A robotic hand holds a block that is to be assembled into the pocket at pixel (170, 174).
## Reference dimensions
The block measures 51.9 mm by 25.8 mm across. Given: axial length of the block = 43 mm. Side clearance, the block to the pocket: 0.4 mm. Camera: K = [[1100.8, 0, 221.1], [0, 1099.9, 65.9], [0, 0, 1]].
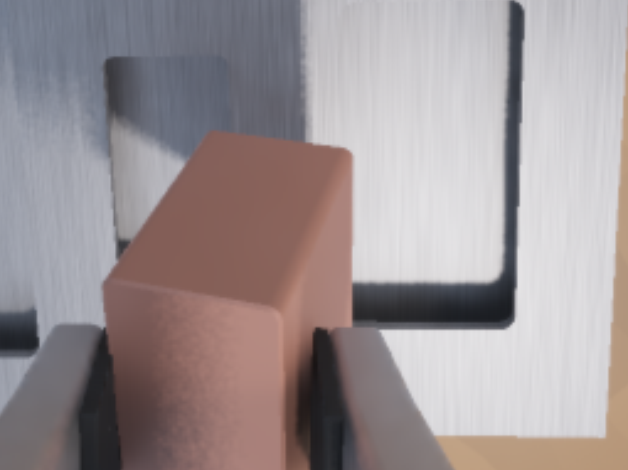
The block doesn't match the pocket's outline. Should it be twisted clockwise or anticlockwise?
anticlockwise
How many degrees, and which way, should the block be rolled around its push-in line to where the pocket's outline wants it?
2° counterclockwise.
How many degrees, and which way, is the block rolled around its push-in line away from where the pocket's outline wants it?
2° clockwise.
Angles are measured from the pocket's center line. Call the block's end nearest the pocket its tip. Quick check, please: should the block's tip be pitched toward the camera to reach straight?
No
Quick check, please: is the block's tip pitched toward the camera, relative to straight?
Yes
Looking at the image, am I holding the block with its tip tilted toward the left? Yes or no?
No
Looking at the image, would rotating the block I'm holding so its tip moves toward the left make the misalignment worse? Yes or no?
No
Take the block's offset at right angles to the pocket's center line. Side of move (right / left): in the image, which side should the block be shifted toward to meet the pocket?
Left
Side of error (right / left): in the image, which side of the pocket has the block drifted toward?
Right
